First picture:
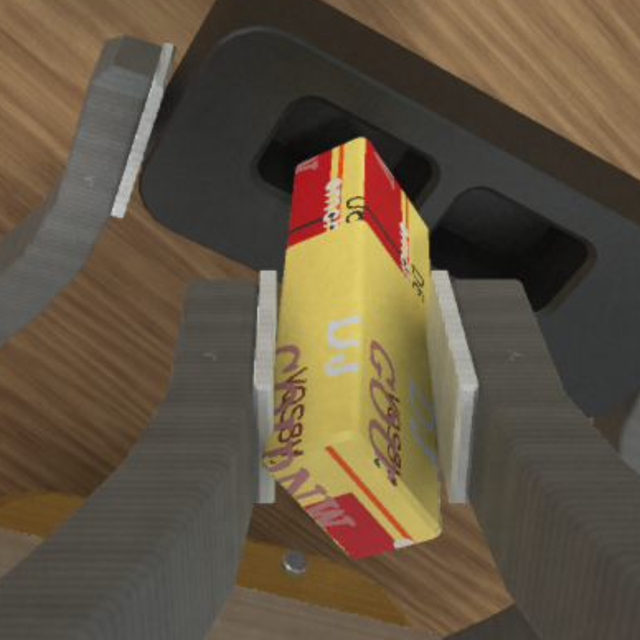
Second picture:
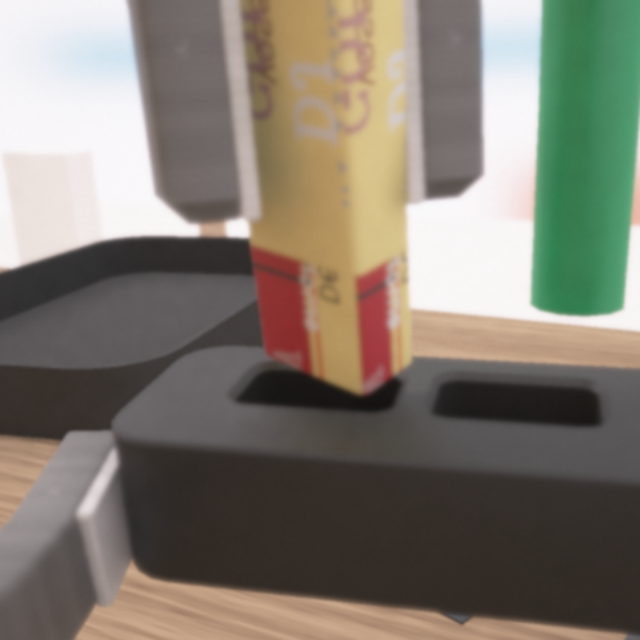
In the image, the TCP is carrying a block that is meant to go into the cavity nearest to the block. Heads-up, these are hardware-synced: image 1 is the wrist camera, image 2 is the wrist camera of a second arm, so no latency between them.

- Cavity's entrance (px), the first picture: (345, 173)
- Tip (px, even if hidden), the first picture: (363, 198)
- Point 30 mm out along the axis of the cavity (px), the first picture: (366, 354)
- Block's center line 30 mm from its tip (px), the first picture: (355, 430)
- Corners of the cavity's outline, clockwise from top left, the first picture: (302, 95), (441, 169), (384, 245), (249, 177)
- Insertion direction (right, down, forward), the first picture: [-0.01, -0.51, 0.86]
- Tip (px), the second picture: (337, 360)
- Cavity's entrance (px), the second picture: (320, 384)
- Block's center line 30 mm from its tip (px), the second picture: (312, 60)
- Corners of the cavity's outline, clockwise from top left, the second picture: (261, 361), (405, 370), (388, 411), (228, 400)
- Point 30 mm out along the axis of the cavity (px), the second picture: (306, 88)
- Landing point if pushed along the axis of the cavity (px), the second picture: (338, 386)
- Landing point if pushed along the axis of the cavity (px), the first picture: (361, 183)
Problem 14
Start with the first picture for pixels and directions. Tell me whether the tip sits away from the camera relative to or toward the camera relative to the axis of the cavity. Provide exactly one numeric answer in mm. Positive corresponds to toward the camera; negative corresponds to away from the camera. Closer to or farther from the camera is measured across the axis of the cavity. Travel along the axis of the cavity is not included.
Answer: -1
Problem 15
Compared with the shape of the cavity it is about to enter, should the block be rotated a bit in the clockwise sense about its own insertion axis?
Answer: No
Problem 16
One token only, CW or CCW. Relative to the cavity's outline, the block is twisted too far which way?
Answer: CW
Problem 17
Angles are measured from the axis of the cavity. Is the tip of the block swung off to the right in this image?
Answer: Yes.
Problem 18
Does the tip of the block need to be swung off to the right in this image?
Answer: No.
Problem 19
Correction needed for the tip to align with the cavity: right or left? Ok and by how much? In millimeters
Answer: Left, 1 mm
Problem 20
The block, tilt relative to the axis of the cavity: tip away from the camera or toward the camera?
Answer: Toward
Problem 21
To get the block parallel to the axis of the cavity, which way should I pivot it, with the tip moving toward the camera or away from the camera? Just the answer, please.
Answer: Away
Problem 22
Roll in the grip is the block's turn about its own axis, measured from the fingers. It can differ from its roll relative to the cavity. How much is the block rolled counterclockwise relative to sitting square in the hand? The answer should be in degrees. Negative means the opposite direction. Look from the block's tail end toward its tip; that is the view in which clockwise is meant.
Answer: 31
